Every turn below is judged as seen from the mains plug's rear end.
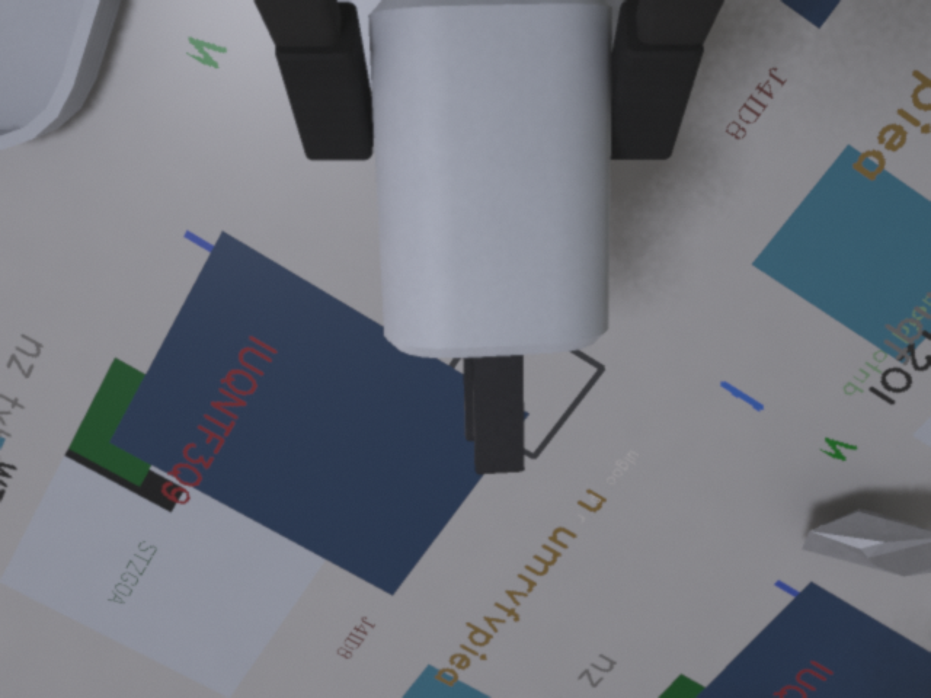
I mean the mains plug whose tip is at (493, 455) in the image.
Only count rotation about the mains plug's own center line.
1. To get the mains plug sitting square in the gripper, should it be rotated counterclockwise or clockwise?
Clockwise
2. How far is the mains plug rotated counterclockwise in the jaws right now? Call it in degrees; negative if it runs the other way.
7
